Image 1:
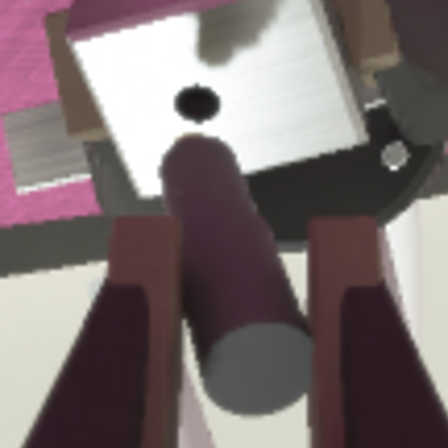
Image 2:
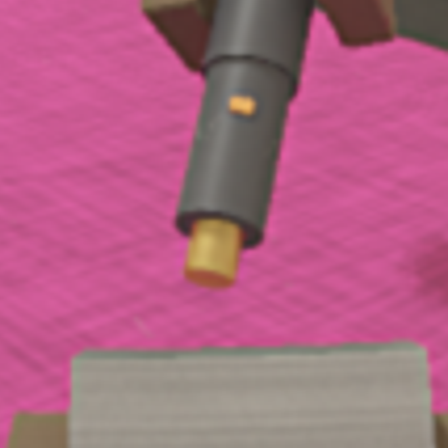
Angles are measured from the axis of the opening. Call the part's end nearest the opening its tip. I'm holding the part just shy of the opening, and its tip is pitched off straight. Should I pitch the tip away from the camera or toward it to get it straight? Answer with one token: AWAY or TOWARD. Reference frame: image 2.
AWAY

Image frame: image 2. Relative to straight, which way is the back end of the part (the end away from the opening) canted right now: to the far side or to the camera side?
Far side

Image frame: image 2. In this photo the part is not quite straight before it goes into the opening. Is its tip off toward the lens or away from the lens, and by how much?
Toward the lens, 6°

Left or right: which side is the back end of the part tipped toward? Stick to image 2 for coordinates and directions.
Right

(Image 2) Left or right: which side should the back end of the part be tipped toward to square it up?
Left
